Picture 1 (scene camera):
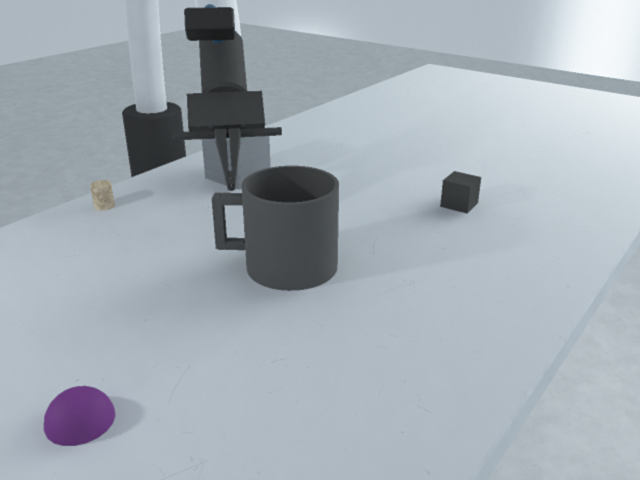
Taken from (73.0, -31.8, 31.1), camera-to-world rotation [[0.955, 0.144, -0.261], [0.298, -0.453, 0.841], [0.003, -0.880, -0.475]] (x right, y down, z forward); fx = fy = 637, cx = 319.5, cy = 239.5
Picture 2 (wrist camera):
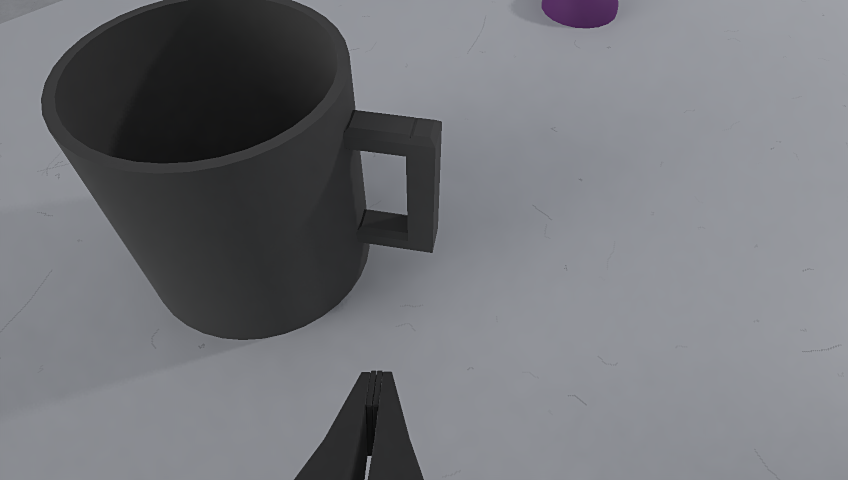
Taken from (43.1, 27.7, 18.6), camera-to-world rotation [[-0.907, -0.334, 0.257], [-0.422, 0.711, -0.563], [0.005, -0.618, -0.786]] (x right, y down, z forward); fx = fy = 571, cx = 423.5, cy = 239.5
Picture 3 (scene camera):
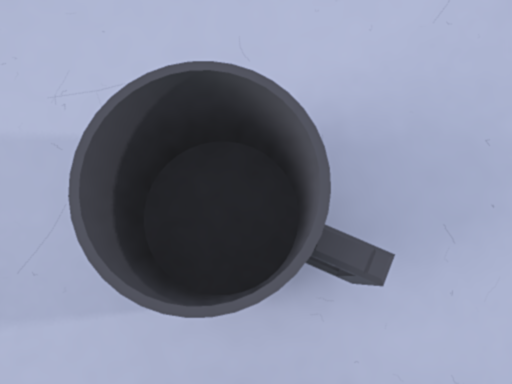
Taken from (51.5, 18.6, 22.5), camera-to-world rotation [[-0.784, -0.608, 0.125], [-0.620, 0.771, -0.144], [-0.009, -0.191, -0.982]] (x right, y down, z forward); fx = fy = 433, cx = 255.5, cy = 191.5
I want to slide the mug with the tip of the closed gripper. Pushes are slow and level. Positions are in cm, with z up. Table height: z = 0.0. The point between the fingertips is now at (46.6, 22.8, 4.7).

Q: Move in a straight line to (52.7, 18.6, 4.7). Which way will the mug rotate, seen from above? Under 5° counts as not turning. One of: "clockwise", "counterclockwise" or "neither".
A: neither

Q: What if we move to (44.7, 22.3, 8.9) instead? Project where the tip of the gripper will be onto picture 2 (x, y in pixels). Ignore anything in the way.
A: (459, 319)

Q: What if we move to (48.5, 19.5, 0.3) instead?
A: (381, 342)

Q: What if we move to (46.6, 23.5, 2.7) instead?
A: (370, 445)

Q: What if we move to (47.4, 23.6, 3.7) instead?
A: (338, 423)

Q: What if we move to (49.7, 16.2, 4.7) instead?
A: (387, 186)
